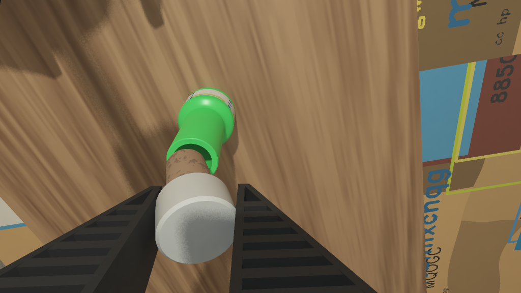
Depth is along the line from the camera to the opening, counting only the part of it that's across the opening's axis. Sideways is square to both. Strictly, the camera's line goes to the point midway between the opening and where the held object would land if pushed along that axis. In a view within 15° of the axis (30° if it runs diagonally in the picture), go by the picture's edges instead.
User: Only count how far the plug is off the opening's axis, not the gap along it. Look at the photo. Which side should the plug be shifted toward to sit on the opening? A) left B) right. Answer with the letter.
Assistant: B
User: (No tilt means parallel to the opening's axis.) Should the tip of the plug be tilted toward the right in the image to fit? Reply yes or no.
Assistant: yes
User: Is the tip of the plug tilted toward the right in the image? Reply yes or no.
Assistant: no
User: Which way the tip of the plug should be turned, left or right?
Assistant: It should be turned to the right.
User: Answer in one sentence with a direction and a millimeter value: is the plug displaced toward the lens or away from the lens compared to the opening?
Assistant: It is displaced 4 mm toward the lens.
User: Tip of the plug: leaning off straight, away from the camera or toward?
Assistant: Away
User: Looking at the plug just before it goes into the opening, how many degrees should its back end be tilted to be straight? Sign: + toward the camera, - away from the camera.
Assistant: -9°
